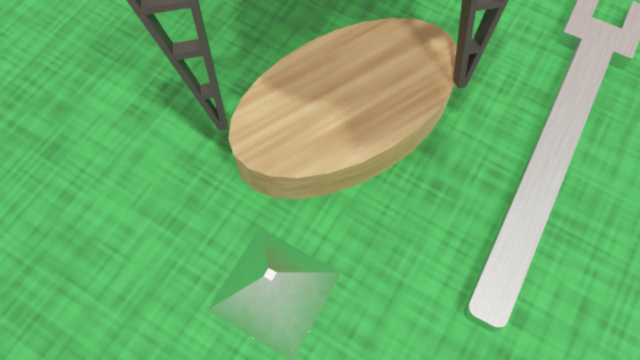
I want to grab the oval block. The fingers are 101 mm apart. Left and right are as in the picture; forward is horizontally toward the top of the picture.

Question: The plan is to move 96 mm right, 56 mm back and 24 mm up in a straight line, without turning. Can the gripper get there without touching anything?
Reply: Yes.
